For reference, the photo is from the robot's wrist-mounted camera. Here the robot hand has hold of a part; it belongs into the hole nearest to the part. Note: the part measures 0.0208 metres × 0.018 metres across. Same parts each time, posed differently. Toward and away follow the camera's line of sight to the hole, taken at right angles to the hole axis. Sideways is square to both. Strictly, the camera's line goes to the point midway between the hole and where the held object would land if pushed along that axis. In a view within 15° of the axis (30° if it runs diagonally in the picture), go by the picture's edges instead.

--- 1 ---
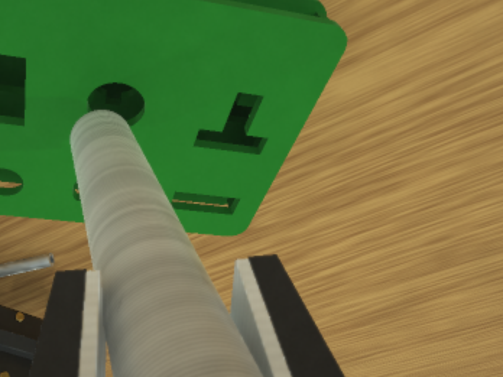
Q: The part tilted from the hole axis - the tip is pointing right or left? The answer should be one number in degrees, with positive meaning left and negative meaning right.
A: 10
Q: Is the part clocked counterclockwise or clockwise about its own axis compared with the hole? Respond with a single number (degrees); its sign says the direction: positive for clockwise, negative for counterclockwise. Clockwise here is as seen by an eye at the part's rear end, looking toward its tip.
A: -12
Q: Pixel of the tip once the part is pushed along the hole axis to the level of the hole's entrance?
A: [102, 109]

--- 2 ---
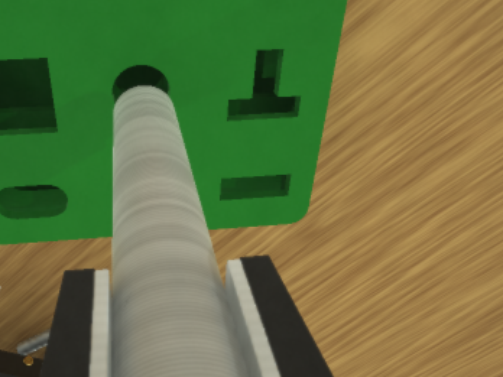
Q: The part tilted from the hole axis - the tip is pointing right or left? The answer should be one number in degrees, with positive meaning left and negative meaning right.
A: 0
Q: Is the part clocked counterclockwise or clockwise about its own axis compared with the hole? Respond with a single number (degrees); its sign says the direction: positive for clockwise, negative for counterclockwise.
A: 0
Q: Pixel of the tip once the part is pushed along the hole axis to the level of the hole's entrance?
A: [141, 92]

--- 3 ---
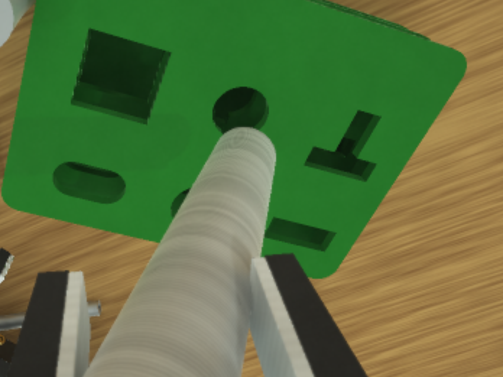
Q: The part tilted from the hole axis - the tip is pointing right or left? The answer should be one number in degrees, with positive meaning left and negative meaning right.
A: -13
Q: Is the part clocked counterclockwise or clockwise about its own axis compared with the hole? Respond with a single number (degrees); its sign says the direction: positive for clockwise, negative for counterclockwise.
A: -6
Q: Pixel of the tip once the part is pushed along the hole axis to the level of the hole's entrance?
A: [234, 127]
